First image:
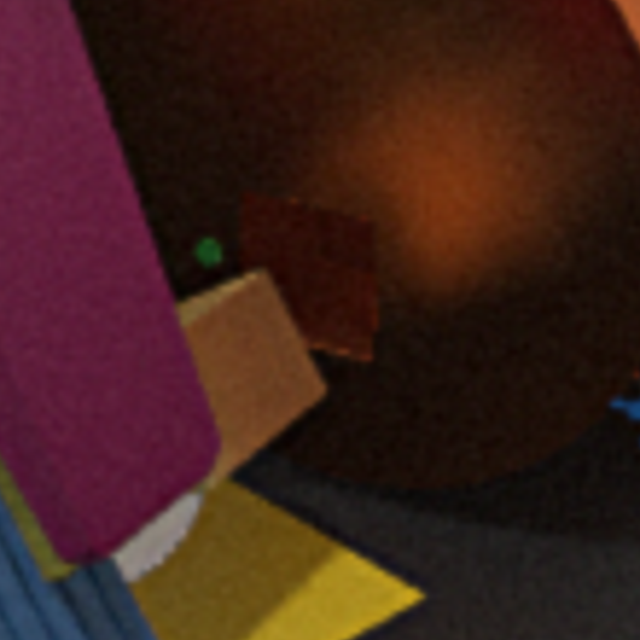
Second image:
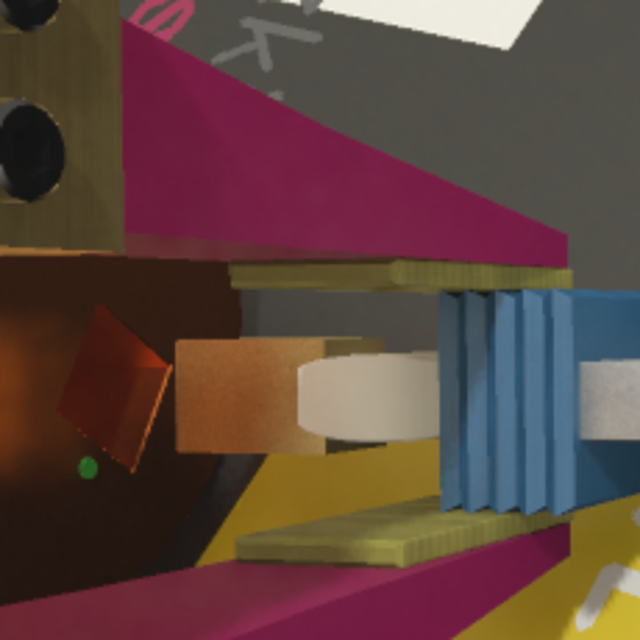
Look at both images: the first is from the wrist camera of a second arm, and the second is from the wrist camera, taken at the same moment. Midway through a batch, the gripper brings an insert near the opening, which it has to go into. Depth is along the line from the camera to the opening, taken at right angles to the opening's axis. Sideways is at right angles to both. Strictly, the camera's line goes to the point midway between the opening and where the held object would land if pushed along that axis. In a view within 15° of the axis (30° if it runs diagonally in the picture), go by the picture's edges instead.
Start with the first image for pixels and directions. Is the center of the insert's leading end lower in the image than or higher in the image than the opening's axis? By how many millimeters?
1.5 mm lower
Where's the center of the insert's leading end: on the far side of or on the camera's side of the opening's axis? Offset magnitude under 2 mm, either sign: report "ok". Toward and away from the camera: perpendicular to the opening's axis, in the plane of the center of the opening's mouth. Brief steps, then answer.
The first image: leading end at [248, 347], opening at [305, 275]
The second image: leading end at [209, 393], opening at [116, 387]
Let g be the gap along the axis, d the offset away from the first image's camera, and s the offset downward in the first image
s ≈ 1.5 mm
In the first image it looks 7.0 mm out along the axis: 0.63 g + 0.77 d = 7.0
In the second image it looks 1.0 mm across the axis (down is positive): 0.96 d - 0.27 s = 1.0
Solving: g = 9.3 mm, d = 1.5 mm
Answer: ok
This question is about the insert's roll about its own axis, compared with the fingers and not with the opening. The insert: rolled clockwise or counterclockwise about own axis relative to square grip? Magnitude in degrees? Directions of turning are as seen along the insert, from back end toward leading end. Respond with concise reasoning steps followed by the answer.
Across its leading end, its midline runs from [219, 290] to [277, 405]
Square in the fingers, that would run from [219, 290] to [277, 405]
So it's rolled about 0°
Answer: 0 degrees
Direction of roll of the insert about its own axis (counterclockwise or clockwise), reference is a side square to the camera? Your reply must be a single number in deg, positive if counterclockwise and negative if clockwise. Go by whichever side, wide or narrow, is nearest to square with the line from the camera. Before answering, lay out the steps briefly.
Across its leading end, its midline runs from [219, 290] to [277, 405]
Square to the camera, that would run from [210, 295] to [287, 399]
So it's rolled about 13° clockwise
Answer: -13
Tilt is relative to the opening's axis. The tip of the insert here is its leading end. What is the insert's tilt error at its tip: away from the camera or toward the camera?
The tip is off by 2° toward the camera.
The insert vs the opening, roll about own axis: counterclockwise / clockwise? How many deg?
33 degrees counterclockwise
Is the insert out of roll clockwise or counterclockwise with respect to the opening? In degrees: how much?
33 degrees counterclockwise
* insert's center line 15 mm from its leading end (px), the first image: [137, 433]
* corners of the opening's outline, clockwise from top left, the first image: [241, 191], [374, 223], [370, 360], [239, 326]
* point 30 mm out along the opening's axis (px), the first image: [100, 446]
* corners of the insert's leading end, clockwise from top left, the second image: [174, 342], [240, 341], [242, 441], [176, 449]
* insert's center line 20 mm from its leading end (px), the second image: [387, 394]
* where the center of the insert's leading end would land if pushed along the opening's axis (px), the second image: [129, 396]
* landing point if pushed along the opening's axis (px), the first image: [306, 298]
